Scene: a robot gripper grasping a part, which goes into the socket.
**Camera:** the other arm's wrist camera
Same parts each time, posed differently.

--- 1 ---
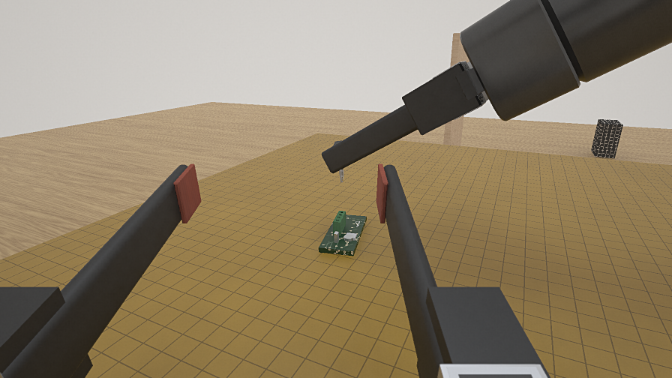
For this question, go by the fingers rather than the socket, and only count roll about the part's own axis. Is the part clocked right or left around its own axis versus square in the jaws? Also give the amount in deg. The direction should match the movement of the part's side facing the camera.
23° right
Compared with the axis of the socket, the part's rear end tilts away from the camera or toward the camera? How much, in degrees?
2° away
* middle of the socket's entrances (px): [339, 215]
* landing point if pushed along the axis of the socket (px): [342, 212]

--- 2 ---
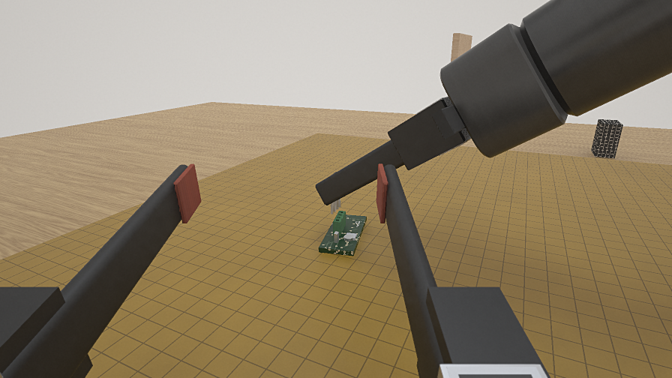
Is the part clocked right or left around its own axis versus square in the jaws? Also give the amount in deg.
10° right
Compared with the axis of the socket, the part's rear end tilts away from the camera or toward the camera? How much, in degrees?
3° away
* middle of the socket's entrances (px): [339, 215]
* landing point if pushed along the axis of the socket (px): [336, 217]

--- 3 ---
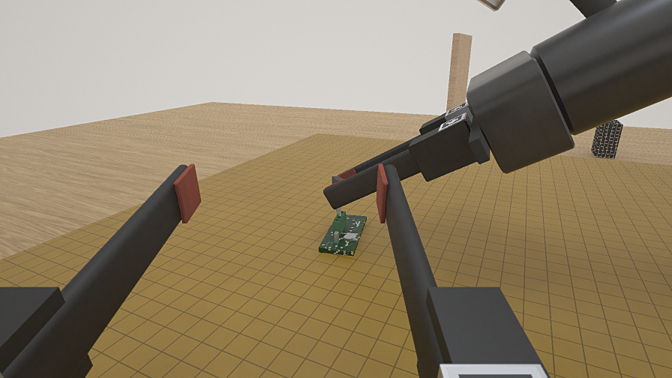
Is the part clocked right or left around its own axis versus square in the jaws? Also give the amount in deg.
32° right
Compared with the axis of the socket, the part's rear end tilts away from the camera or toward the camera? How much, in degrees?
10° away
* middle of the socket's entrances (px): [339, 215]
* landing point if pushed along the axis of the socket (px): [338, 215]

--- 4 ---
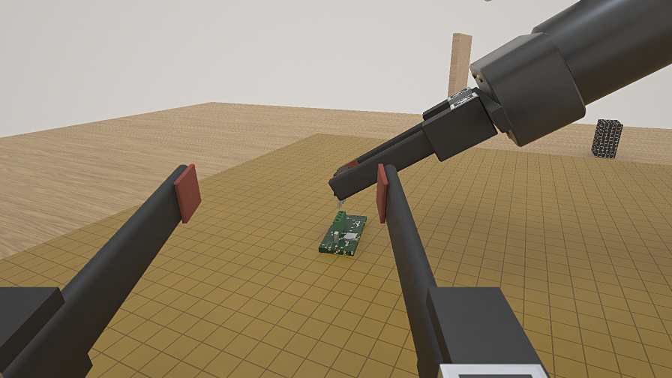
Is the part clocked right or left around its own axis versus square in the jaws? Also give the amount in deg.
5° left
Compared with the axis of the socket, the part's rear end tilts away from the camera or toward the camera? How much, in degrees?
0°
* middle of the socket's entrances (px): [339, 215]
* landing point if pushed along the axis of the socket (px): [341, 215]

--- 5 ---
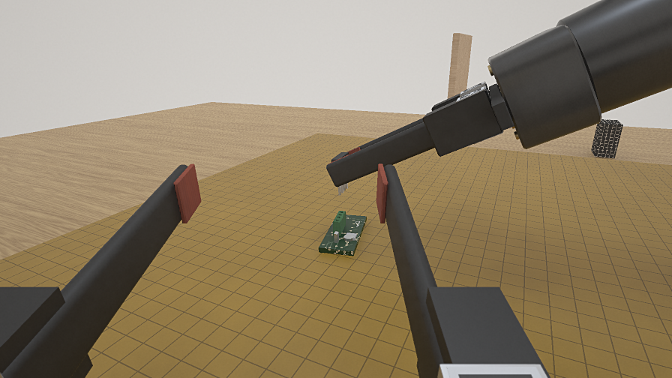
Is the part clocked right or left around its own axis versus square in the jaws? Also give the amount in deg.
0°
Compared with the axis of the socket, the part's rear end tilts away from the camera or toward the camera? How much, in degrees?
1° away
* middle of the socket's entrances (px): [339, 215]
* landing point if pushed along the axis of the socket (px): [343, 217]

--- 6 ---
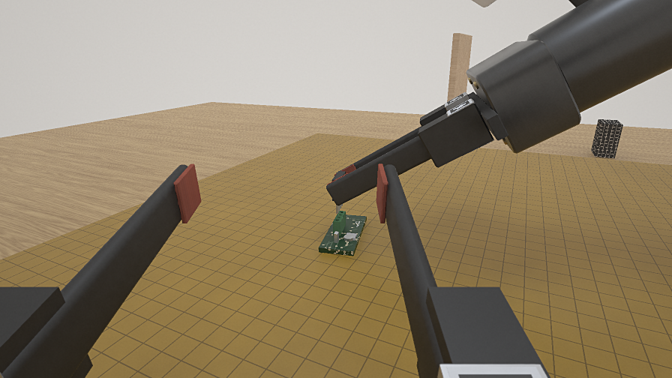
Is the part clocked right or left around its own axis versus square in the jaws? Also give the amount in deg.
0°
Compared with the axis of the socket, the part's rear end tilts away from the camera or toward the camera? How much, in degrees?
0°
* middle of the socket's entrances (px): [339, 215]
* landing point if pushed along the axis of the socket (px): [339, 215]
